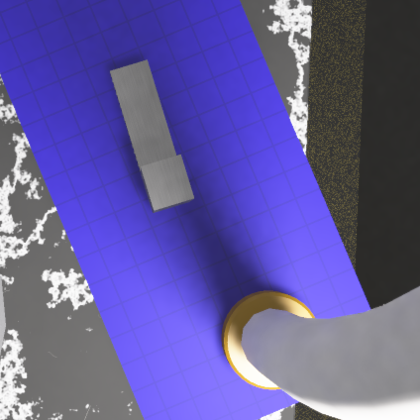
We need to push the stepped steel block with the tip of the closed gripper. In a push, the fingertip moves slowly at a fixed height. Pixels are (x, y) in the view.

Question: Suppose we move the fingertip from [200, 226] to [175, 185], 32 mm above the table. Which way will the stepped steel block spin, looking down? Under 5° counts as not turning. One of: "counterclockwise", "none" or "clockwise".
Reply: none
